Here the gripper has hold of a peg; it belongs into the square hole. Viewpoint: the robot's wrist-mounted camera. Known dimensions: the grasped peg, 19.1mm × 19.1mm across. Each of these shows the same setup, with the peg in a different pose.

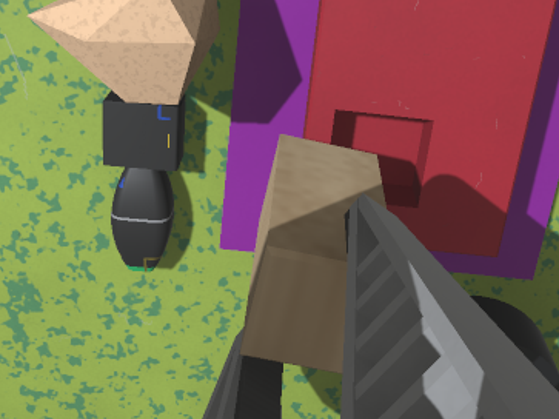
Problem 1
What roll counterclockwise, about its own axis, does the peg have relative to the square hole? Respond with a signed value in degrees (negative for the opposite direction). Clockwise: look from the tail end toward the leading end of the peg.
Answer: -7

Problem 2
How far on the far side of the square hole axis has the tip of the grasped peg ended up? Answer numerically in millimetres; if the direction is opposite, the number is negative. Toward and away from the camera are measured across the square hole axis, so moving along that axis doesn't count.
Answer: 1.3

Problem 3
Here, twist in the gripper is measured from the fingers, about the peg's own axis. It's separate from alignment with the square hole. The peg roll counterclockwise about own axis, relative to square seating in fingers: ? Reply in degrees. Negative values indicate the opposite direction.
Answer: 24

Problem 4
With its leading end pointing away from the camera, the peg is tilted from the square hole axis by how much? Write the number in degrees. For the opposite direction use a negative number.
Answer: 0
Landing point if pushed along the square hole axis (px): [317, 170]
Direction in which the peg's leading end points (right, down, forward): [-0.01, -0.33, 0.94]

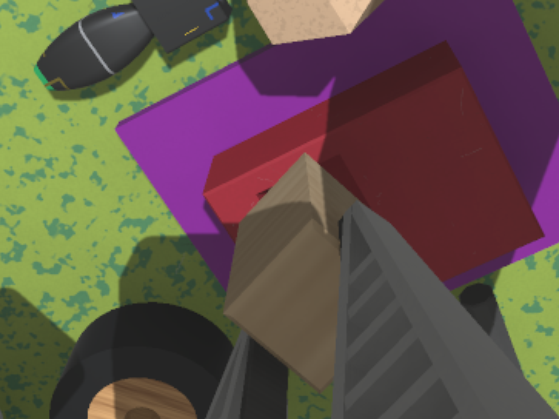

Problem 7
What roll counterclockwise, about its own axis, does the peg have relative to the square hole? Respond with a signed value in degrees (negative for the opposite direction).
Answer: 19

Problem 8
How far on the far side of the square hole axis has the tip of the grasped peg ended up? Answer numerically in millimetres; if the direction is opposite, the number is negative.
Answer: -4.5

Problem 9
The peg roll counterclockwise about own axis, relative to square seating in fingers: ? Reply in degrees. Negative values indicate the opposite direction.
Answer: -5

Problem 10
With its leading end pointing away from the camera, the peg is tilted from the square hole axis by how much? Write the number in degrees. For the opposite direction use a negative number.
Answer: 11
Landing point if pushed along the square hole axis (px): [308, 192]
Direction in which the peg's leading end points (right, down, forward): [-0.05, -0.14, 0.99]

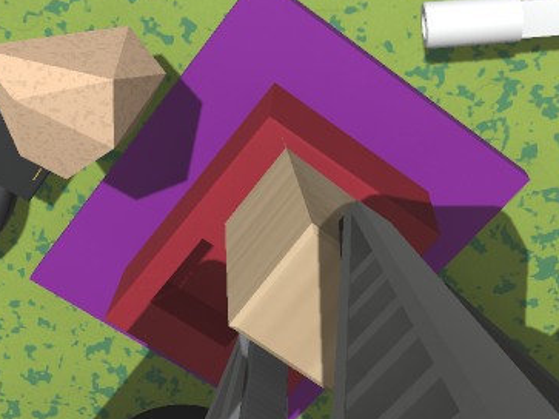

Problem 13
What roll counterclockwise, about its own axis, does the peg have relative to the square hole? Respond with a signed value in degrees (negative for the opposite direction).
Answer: -2

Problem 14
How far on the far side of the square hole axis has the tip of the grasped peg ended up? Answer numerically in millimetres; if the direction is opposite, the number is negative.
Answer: -25.0

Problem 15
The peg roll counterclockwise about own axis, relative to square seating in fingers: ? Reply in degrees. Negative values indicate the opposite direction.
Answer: -2

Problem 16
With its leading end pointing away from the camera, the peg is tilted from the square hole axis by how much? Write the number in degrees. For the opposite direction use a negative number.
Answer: 11
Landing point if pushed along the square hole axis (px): [293, 201]
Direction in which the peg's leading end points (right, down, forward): [-0.15, -0.18, 0.97]

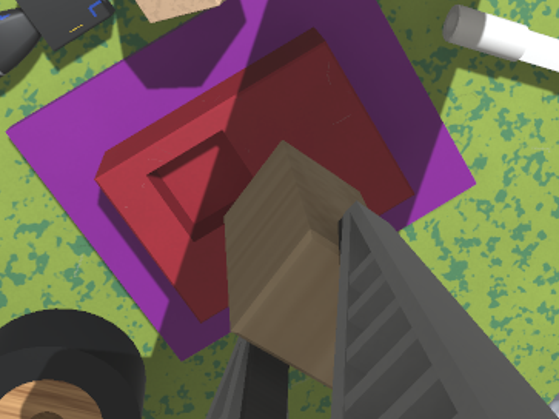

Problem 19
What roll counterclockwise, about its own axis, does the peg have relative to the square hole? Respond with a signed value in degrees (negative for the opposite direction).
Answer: 23

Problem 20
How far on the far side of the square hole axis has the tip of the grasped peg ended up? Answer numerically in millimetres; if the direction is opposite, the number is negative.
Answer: -4.5

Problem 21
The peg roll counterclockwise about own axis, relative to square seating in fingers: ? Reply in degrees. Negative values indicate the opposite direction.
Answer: 0

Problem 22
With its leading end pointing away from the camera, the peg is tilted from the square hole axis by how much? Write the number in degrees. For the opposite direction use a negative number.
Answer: 0
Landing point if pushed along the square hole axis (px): [279, 157]
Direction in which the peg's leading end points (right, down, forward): [-0.16, -0.24, 0.96]

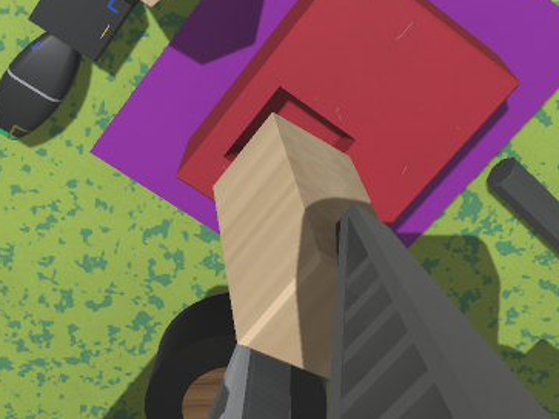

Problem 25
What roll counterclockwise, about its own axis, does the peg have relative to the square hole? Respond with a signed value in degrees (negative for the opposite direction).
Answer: 0

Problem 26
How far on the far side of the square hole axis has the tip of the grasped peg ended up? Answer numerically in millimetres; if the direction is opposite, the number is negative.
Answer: -1.3

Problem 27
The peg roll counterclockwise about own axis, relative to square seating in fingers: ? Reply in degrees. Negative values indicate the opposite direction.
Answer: 0

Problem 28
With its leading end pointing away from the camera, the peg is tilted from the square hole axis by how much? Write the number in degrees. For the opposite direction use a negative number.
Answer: -7
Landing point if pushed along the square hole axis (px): [283, 142]
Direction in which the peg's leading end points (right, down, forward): [-0.22, -0.45, 0.87]

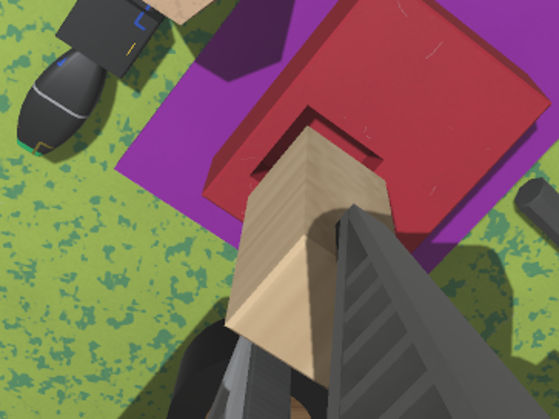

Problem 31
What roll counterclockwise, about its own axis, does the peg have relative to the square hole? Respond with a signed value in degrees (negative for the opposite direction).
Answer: 0

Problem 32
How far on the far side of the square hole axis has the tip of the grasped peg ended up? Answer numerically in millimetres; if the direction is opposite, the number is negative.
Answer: 0.0

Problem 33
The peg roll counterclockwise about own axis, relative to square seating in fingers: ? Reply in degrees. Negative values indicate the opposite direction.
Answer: 0

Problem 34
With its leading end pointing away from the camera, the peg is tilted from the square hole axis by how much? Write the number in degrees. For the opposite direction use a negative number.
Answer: 0
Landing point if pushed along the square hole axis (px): [316, 167]
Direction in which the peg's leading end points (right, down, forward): [-0.01, -0.33, 0.94]
